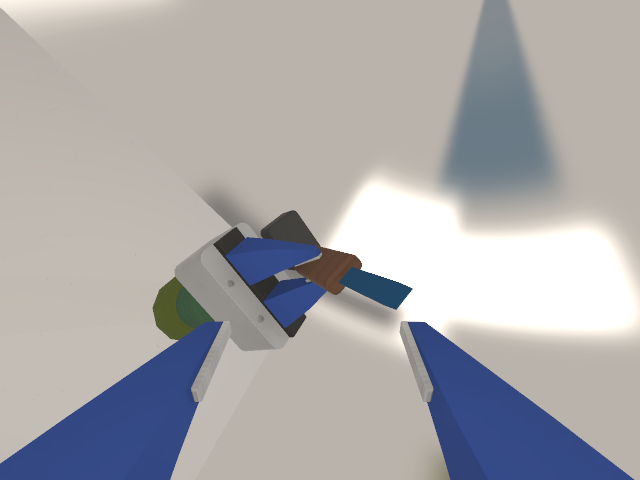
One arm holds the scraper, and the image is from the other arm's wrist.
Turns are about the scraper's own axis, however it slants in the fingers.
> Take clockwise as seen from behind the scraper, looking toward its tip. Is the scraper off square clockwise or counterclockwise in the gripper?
Clockwise
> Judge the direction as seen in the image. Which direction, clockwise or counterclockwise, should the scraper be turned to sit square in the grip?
Clockwise
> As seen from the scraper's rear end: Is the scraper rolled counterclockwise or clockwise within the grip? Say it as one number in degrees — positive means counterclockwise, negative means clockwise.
-8
